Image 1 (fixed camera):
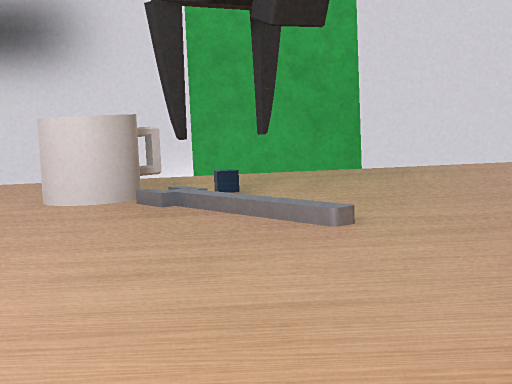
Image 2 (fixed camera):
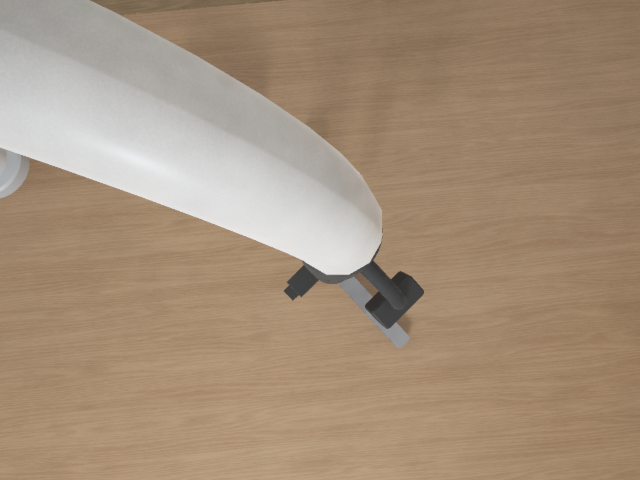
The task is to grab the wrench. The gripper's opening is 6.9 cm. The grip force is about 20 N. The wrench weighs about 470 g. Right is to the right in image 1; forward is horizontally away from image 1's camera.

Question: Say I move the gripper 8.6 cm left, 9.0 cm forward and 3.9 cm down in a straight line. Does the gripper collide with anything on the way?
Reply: No.
